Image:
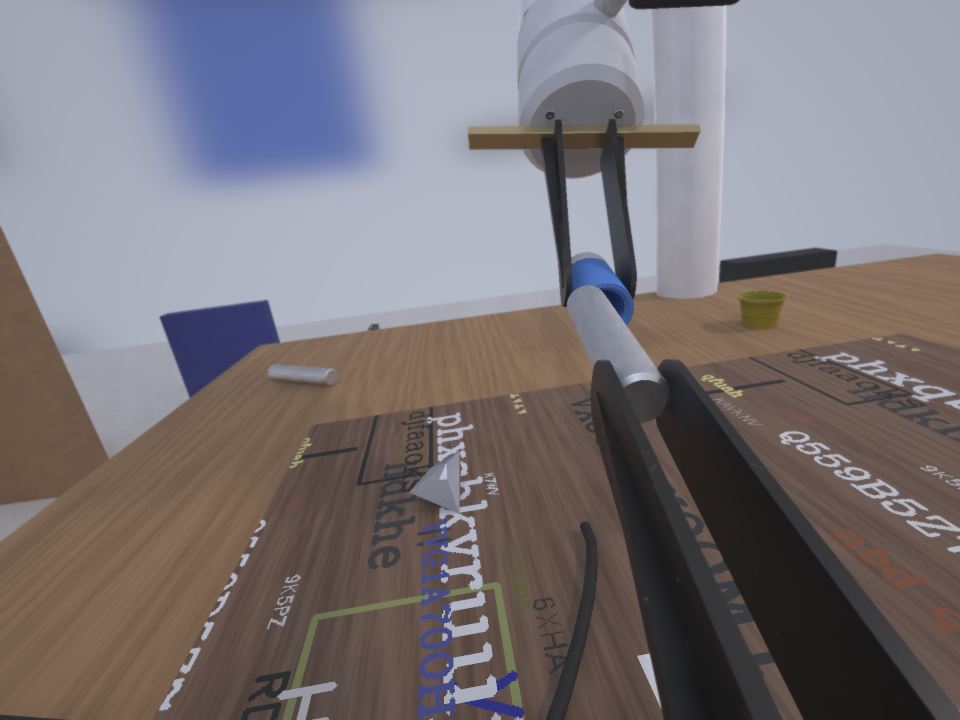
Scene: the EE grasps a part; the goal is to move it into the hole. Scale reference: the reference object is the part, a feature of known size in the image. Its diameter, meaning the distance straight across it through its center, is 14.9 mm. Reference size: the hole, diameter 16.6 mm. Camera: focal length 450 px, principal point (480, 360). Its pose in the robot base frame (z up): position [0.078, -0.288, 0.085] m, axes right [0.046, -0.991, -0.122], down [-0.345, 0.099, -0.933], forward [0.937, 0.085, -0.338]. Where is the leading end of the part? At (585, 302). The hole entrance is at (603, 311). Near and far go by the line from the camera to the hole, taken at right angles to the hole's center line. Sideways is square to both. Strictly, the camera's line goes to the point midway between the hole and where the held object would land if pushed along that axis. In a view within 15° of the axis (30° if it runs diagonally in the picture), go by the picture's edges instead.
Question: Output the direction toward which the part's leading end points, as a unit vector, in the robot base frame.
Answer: [0.99, 0.01, 0.12]

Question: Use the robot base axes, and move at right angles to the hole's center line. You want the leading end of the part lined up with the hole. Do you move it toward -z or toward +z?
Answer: -z

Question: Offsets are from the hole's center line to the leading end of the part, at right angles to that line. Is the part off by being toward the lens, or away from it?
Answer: Toward the lens, 7 mm.

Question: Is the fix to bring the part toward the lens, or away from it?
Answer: Away from the lens, 7 mm.

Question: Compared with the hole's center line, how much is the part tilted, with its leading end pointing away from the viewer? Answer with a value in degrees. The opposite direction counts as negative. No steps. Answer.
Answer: 2

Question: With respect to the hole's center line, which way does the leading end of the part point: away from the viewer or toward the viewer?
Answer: away

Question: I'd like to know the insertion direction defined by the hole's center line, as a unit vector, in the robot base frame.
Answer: [0.99, 0.00, 0.16]

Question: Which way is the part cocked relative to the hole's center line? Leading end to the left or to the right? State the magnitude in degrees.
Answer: left, 1°

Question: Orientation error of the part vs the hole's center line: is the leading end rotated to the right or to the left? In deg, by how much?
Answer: left, 1°

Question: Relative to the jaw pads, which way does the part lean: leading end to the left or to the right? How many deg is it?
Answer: 0°

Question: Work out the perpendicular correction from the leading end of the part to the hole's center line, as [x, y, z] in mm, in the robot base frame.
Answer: [0.7, -6.9, -4.6]

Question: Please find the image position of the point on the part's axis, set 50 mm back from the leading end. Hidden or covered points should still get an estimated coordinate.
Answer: (618, 361)

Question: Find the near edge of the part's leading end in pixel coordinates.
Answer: (579, 289)

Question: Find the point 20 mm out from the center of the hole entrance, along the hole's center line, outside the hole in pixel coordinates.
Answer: (615, 334)

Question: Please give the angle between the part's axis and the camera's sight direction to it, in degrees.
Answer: 23°

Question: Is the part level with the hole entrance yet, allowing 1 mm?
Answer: yes

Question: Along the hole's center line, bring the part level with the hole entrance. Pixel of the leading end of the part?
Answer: (585, 302)
